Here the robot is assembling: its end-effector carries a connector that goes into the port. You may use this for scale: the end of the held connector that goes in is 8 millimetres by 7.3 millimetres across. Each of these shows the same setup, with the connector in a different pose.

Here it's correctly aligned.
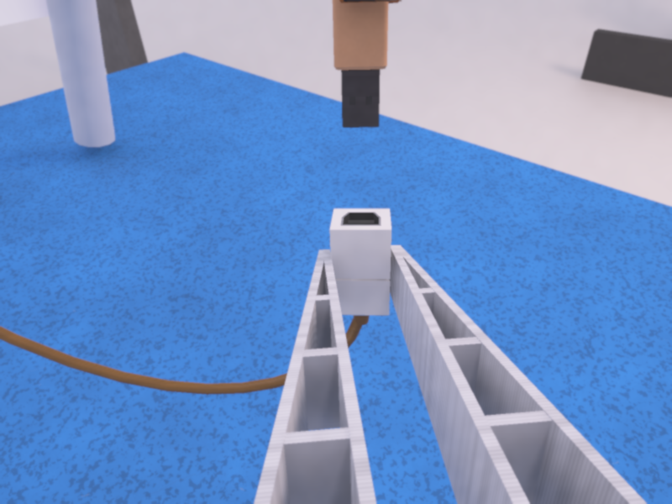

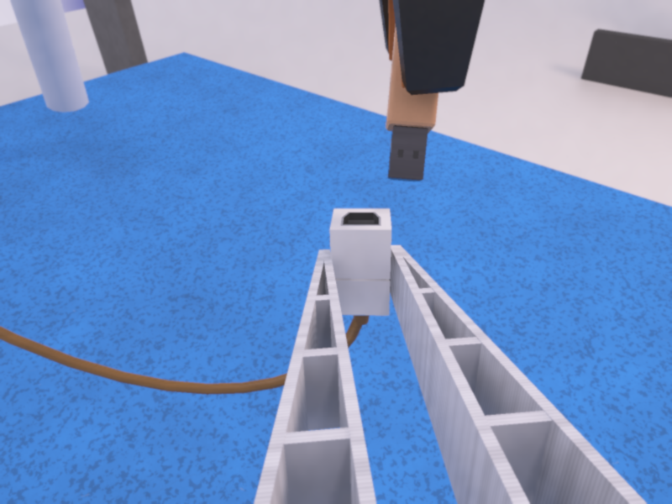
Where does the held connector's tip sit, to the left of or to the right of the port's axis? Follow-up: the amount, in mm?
Right, 10.2 mm
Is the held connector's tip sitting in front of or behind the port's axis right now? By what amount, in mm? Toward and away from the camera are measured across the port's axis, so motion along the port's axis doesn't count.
Behind, 2.4 mm
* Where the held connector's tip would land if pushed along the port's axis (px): (402, 215)
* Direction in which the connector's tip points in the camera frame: [-0.09, 0.99, 0.09]
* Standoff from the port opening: 9.2 mm

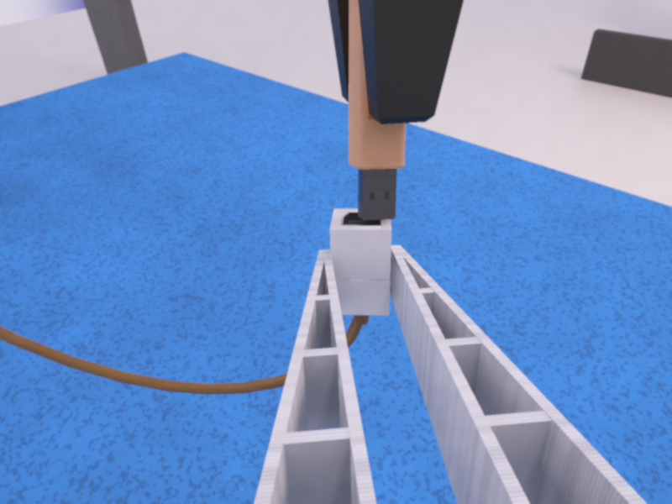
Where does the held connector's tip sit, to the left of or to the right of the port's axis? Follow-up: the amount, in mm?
Right, 3.3 mm
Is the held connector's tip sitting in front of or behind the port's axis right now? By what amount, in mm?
In front, 0.9 mm
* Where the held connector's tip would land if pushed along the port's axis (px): (374, 220)
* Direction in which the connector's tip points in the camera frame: [0.00, 0.96, 0.27]
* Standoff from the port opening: 0.9 mm
